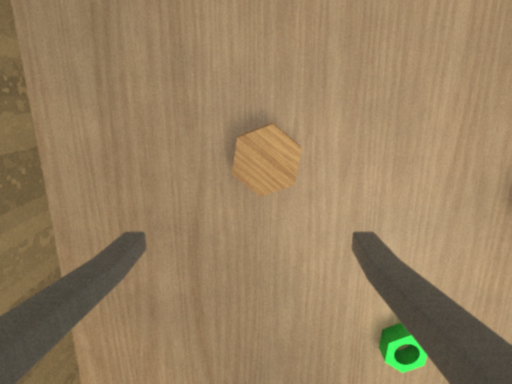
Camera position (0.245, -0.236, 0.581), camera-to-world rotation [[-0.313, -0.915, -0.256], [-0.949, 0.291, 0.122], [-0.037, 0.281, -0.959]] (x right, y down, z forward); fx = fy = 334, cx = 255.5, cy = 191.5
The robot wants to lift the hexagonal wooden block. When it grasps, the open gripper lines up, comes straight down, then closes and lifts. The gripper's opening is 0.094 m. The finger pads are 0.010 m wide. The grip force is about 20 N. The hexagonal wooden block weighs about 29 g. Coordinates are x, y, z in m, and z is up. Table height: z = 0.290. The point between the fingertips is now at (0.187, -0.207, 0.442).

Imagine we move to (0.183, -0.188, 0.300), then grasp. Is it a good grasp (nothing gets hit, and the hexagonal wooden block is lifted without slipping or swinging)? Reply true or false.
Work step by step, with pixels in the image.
Open fingertips: (185, 182) and (292, 181)
Their height above the table: 0.010 m
Way in: a finger hits the hexagonal wooden block at (293, 179).
Answer: false

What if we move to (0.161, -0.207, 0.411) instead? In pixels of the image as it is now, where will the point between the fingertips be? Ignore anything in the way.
(265, 258)

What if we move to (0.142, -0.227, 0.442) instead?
(315, 312)

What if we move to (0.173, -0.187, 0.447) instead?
(215, 283)

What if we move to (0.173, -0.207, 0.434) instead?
(257, 259)

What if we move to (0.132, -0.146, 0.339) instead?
(205, 268)

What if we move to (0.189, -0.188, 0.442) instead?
(207, 249)

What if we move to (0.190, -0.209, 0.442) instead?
(249, 233)

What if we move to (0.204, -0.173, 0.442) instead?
(163, 229)
